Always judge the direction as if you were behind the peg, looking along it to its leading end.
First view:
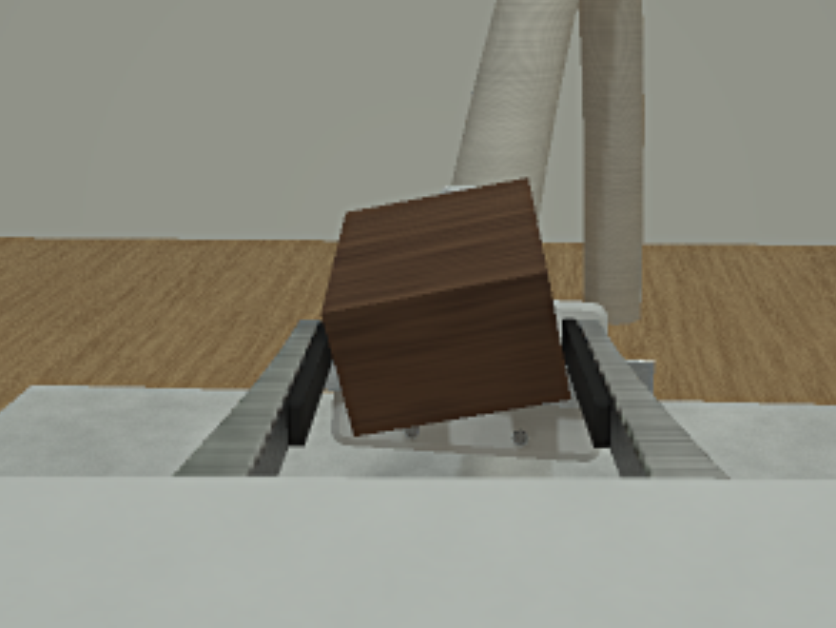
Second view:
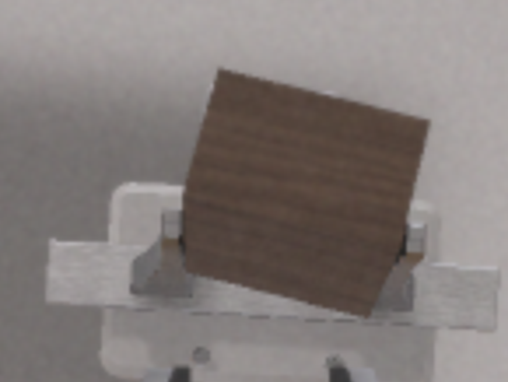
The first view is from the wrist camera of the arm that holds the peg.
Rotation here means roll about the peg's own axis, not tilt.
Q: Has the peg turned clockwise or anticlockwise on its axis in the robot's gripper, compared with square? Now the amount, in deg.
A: anticlockwise, 11 deg
